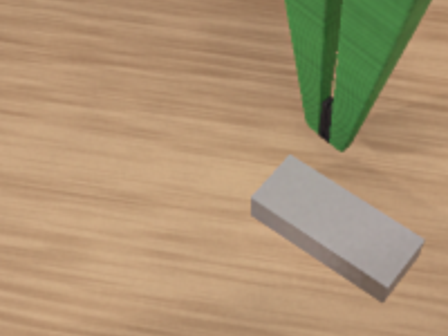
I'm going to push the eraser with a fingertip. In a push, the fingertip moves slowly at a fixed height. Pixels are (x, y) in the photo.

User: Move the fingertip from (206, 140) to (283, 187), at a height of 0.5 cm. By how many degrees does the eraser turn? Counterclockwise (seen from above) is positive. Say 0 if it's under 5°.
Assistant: 0
